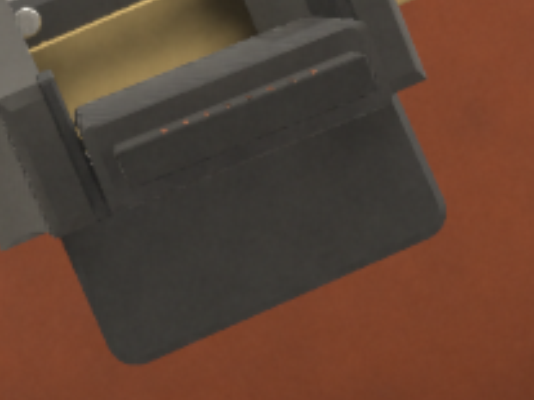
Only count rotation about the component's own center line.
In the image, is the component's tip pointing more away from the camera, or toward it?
toward
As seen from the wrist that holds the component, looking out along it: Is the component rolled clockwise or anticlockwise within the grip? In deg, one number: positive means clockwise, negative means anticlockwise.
-2
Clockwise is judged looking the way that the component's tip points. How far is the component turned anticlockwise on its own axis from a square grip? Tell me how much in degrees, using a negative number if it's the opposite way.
2
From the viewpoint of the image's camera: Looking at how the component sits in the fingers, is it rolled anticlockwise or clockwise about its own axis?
clockwise
